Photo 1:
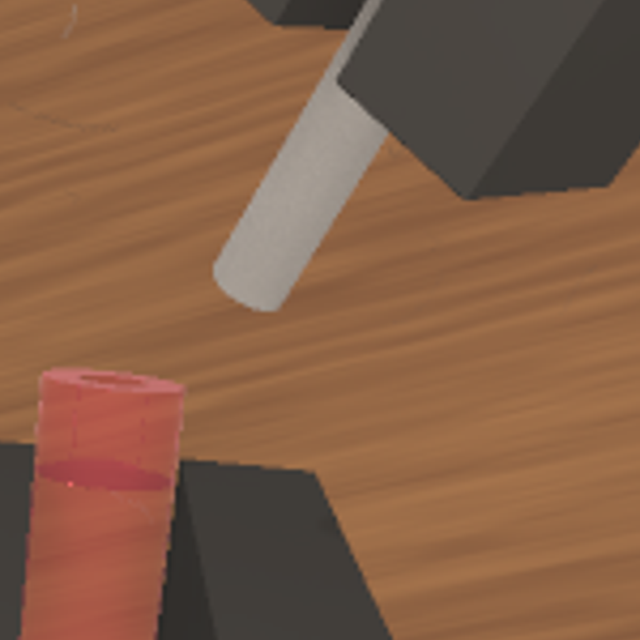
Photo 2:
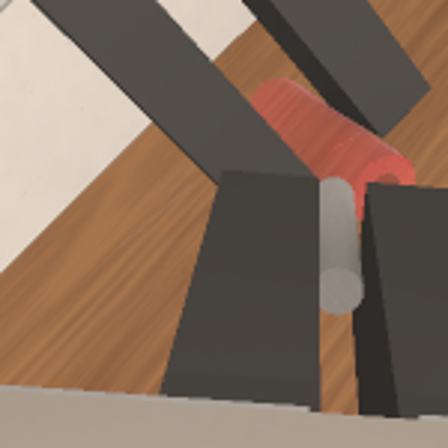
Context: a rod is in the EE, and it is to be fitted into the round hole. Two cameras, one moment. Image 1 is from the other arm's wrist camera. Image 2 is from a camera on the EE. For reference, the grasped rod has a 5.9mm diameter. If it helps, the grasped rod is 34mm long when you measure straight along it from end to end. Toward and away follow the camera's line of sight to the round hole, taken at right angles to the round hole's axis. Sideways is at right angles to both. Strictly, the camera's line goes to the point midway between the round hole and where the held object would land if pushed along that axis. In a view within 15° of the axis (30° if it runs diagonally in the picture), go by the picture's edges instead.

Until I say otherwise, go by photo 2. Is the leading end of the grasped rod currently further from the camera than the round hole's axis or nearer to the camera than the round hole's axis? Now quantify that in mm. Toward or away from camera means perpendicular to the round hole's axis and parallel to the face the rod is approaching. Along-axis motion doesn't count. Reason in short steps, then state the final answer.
Photo 2: tip at x=333, y=196, round hole at x=384, y=190
Photo 1: tip at x=247, y=285, round hole at x=113, y=380
Let g be the gap along the axis, d the offset away from photo 2's camera, and s the offset downward in photo 2
s ≈ 5.6 mm
In photo 2 it looks -5.5 mm out along the axis: 0.71 g + 0.7 d - 0.02 s = -5.5
In photo 1 it looks 8.2 mm out along the axis: 0.99 g + 0.12 d + 0.03 s = 8.2
Solving: g = 10.3 mm, d = -18.2 mm
So: Nearer, 18.2 mm
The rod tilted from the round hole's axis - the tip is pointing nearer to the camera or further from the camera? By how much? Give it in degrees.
Further, 31°
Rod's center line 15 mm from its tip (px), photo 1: x=347, y=118
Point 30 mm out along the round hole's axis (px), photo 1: x=150, y=24
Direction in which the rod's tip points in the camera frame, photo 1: [-0.42, 0.67, 0.62]
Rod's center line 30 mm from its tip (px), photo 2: x=337, y=278
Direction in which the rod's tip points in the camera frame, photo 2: [-0.03, -0.36, 0.93]
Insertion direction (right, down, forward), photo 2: [-0.55, -0.45, 0.70]
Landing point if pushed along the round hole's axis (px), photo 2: x=297, y=168
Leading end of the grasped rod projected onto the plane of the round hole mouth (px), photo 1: x=230, y=419
